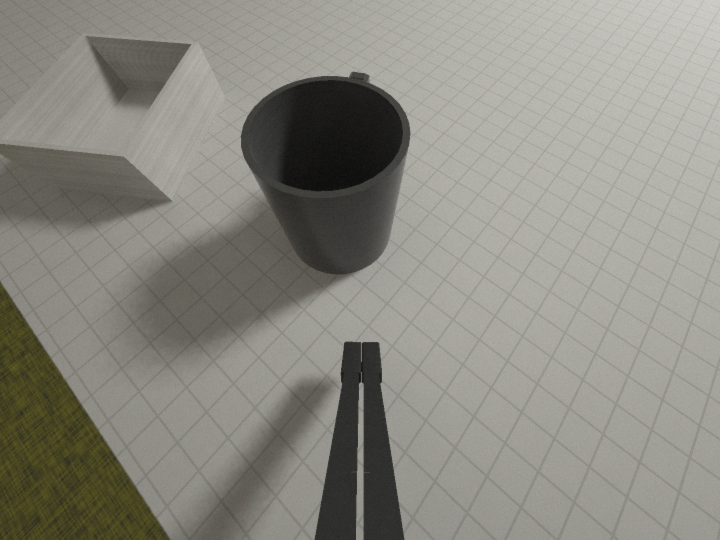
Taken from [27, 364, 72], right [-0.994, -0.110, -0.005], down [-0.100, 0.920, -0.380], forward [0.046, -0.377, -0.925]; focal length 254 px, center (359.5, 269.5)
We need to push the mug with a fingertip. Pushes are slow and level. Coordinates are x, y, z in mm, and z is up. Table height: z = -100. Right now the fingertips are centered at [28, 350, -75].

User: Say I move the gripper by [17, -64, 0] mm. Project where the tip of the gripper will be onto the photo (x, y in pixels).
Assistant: [346, 243]

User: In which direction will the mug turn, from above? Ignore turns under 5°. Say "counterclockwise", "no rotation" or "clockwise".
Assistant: no rotation

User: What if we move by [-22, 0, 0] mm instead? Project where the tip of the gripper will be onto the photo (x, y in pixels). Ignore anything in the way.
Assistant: [400, 351]

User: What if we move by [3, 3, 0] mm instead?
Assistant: [355, 352]
